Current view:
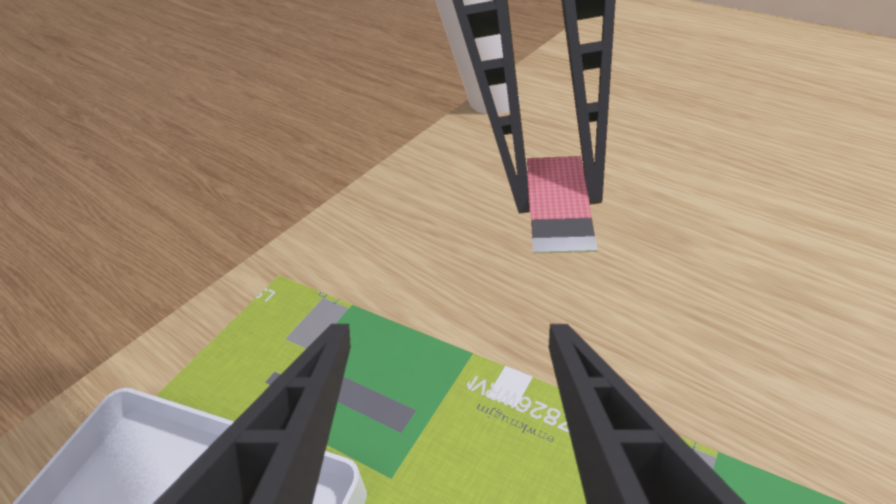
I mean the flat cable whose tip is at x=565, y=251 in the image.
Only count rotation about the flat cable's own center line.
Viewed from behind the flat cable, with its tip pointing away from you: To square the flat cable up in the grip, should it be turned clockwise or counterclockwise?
clockwise
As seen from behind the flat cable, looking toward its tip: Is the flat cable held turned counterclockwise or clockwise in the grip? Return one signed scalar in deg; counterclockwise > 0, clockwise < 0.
7
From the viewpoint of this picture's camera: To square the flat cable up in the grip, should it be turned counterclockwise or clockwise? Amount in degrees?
7 degrees counterclockwise
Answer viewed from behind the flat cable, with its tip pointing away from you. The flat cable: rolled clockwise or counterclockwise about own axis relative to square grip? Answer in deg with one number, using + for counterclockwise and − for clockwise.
7
